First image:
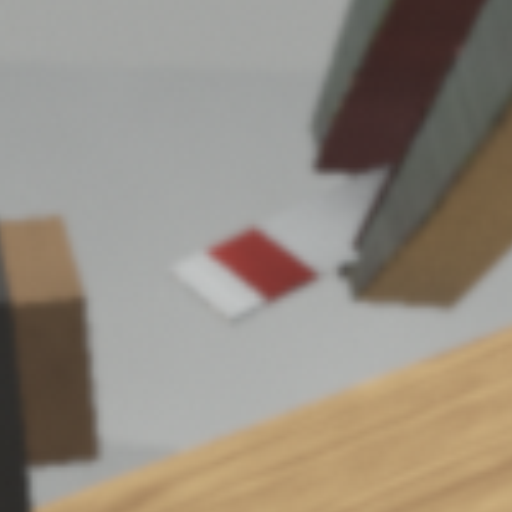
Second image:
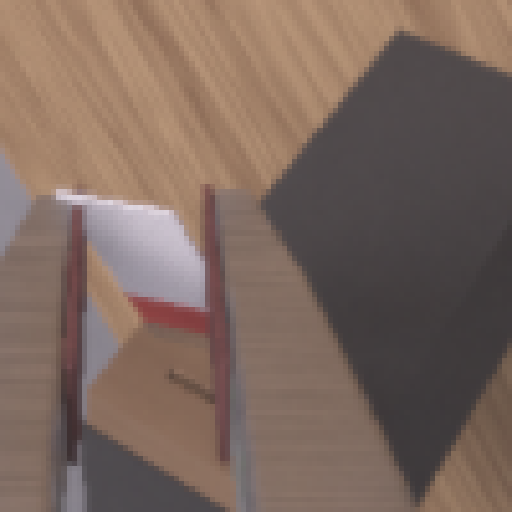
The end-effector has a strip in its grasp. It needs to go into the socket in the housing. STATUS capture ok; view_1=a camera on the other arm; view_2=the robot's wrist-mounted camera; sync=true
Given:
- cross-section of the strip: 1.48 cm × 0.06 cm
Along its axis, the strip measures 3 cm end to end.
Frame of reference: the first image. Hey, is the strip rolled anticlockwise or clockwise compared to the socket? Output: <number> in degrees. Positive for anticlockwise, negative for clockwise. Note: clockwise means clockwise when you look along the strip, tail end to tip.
+8
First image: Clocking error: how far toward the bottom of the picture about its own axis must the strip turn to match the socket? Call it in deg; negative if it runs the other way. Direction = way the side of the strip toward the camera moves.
-8
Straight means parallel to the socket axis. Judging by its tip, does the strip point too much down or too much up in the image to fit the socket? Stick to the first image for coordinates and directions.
down
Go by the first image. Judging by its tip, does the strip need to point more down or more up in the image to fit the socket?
up
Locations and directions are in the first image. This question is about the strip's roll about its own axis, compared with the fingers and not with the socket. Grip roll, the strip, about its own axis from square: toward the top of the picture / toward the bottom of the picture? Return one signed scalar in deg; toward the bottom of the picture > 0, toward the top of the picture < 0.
-25
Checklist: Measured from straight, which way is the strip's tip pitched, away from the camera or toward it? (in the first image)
The tip is pitched 9° toward the camera.
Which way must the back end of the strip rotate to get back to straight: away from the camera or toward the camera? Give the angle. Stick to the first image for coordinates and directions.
Toward the camera, 9°
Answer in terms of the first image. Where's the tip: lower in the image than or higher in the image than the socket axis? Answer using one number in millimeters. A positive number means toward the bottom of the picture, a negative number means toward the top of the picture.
-2.3
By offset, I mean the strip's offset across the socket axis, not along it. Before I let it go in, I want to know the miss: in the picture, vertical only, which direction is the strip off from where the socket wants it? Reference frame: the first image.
Up
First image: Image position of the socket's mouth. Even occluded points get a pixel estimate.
[80, 332]
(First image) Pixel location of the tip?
[198, 296]
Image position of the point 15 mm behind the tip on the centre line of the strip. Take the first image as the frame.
[330, 229]
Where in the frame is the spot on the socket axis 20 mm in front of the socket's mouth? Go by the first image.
[283, 310]
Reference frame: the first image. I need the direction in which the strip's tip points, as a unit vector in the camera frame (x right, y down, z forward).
[-0.87, 0.45, -0.22]
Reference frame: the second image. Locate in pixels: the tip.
[210, 348]
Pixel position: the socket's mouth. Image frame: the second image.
[224, 403]
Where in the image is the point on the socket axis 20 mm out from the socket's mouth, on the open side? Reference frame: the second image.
[228, 293]
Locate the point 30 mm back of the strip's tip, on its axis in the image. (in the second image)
[114, 203]
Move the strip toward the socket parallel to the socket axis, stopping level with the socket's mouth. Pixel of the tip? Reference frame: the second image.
[208, 411]
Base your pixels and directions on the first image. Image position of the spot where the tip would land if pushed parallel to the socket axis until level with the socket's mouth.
[77, 308]
